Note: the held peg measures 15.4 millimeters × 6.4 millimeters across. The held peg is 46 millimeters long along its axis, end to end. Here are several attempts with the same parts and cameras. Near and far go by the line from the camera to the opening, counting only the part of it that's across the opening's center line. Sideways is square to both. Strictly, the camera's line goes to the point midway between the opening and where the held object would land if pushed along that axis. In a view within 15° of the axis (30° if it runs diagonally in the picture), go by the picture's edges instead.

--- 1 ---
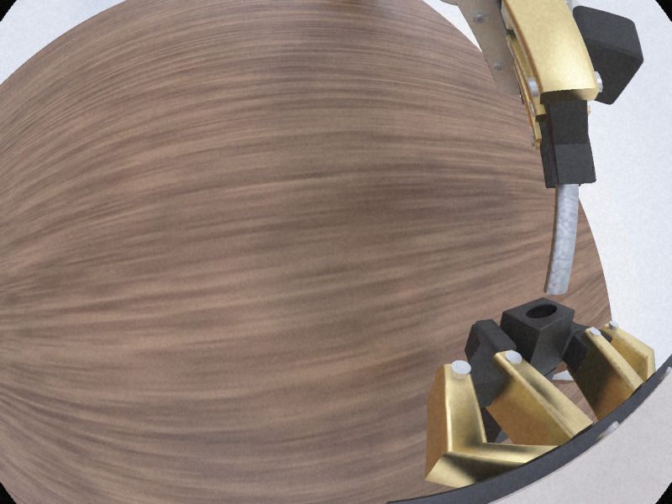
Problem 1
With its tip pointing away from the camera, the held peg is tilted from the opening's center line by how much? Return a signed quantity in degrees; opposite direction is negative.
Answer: -5
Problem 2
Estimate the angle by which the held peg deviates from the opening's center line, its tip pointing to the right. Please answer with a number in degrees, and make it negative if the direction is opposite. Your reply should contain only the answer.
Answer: -2
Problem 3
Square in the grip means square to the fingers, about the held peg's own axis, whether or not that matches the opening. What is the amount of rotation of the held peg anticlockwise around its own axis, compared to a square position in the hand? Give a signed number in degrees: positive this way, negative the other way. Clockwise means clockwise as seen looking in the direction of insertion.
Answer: -29
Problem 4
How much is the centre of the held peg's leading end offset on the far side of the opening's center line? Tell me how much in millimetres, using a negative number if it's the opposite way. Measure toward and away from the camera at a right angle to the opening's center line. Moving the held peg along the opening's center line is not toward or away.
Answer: 4.8
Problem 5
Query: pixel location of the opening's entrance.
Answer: [542, 310]
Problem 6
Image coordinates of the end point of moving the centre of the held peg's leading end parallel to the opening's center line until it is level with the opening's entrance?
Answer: [552, 307]
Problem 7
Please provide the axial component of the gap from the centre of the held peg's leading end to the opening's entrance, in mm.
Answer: 5.4 mm

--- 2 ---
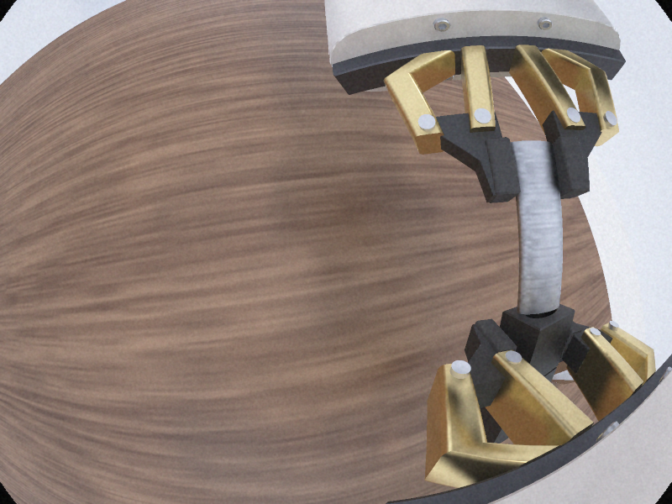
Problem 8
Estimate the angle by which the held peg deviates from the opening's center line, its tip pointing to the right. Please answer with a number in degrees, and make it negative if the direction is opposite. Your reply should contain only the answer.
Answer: 7
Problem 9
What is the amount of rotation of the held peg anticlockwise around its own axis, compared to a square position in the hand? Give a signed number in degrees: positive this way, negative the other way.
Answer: 9
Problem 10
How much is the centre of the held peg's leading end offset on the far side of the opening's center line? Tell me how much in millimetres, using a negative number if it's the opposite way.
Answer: -2.0
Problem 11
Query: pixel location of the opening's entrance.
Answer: [542, 310]
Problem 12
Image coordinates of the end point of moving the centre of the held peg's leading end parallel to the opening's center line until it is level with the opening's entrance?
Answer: [537, 312]
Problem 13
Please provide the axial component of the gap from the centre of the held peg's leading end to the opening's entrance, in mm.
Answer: 1.0 mm

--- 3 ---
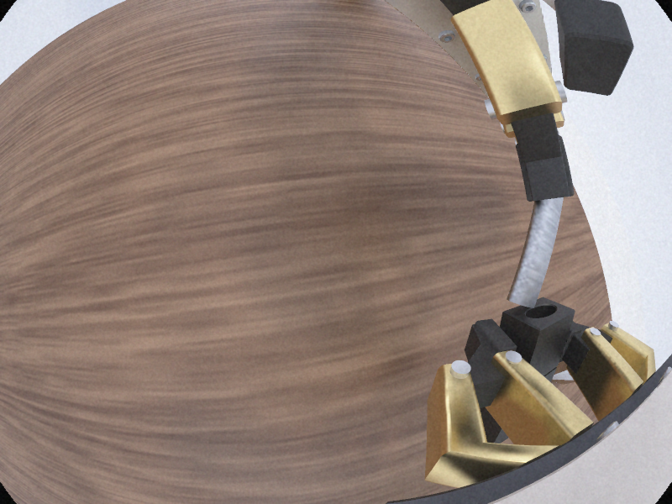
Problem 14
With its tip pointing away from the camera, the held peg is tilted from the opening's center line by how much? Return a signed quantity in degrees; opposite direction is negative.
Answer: -16
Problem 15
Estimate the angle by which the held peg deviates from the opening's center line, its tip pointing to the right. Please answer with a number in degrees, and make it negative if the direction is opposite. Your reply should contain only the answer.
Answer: -10
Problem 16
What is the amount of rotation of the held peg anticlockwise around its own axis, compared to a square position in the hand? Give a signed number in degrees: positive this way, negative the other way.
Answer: -27
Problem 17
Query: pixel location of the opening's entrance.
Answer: [542, 310]
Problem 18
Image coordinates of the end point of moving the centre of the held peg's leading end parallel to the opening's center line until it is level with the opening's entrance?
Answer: [519, 312]
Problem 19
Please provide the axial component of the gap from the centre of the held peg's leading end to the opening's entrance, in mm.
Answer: 2.6 mm

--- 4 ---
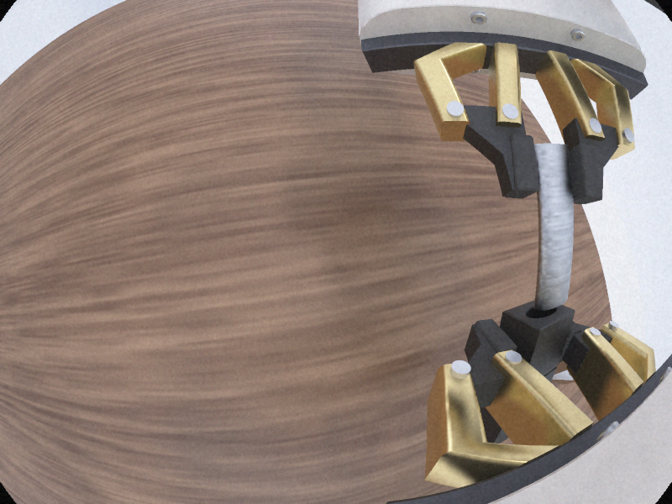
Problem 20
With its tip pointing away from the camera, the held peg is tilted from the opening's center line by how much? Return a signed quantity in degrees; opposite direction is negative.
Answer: 8
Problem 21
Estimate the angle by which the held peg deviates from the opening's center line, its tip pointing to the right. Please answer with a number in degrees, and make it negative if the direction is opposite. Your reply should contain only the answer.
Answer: 4
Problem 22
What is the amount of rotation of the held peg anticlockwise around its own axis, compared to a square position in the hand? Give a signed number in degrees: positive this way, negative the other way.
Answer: 22
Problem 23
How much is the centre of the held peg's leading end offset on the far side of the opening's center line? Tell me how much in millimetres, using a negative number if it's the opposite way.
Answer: 5.0
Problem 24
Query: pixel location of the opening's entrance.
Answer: [542, 310]
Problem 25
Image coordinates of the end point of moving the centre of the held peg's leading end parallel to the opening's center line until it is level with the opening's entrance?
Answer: [550, 306]
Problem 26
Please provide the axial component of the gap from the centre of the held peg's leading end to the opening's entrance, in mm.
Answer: 1.3 mm

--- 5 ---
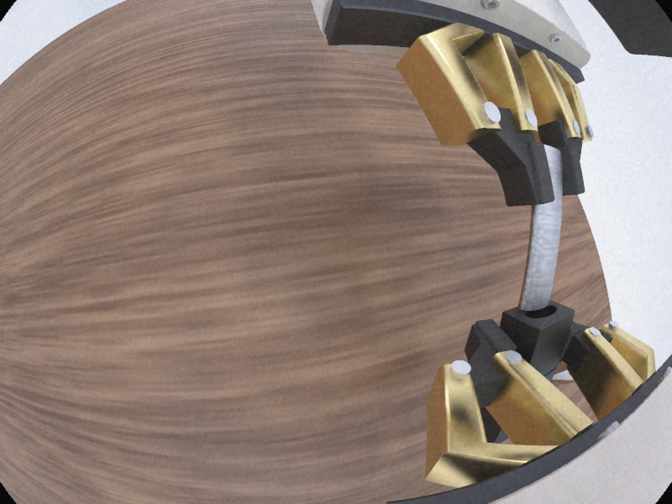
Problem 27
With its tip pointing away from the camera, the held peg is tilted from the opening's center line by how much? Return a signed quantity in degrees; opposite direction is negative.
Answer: -2
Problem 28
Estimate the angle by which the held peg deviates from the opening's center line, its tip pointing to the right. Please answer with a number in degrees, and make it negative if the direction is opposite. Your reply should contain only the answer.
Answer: -1
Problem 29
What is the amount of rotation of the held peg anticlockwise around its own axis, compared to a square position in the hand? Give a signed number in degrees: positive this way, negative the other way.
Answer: -2
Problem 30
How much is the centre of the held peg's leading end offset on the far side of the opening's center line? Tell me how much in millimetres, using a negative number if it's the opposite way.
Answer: 1.8
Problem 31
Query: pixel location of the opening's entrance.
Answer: [542, 310]
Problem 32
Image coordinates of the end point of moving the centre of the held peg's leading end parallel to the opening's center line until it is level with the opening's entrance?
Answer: [533, 306]
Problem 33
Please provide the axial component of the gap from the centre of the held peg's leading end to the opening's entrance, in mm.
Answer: 0.4 mm

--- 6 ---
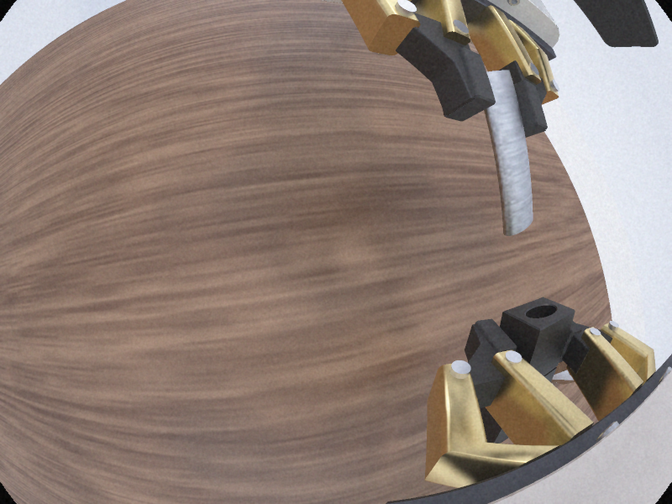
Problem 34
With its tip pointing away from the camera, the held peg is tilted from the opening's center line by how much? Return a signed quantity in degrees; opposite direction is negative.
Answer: 25
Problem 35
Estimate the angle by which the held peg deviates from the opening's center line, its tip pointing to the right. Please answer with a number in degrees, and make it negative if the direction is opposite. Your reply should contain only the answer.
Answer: 3
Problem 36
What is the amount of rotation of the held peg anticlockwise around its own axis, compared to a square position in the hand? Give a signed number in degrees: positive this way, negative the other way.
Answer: 2
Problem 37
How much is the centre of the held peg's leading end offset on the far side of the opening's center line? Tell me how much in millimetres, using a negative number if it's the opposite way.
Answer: 8.0
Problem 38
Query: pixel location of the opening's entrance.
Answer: [542, 310]
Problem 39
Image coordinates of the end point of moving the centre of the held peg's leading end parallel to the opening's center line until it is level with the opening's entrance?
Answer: [510, 296]
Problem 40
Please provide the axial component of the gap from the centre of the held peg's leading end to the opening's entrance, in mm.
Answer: 23.5 mm

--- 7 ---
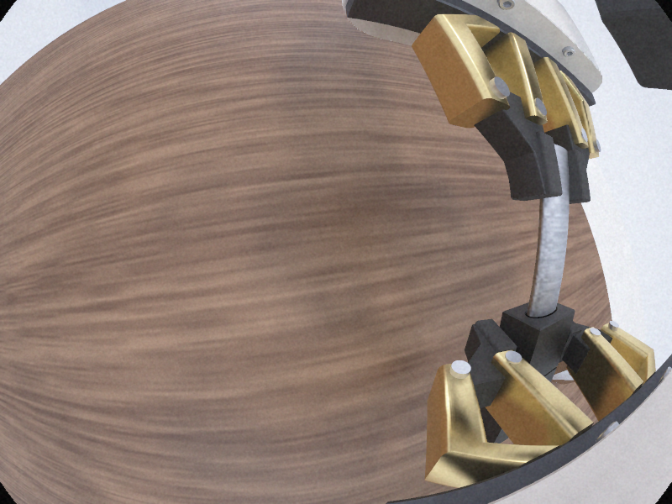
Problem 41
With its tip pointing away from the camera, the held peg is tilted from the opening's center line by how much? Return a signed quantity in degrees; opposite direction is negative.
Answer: 0
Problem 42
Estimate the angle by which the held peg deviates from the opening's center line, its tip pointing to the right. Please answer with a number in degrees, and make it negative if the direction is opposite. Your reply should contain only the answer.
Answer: 0
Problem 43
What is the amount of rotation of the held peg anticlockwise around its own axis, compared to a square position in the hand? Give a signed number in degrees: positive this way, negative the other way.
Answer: 0
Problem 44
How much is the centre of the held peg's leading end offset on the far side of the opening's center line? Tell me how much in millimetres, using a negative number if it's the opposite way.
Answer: 0.0
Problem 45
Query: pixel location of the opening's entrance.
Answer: [542, 310]
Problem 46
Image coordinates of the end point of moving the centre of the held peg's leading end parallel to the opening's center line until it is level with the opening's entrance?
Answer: [542, 310]
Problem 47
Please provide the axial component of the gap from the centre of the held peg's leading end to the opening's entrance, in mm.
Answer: 0.2 mm

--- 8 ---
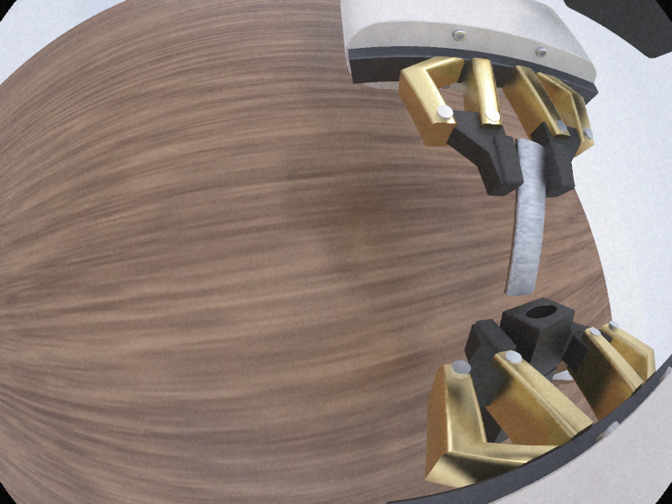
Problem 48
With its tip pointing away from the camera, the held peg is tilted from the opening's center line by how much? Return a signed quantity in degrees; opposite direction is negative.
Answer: -3
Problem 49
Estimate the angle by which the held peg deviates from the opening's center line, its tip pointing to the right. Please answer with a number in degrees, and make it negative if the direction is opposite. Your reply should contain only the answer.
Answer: -2
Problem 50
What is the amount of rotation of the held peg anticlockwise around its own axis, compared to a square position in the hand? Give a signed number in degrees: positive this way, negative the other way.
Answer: 20
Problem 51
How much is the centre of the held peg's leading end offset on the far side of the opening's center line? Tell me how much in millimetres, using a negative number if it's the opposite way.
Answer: 5.4
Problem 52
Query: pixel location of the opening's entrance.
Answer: [542, 310]
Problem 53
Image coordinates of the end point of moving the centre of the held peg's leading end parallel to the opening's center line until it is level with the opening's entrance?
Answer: [518, 299]
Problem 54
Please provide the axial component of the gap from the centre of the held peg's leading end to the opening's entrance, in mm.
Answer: 2.8 mm
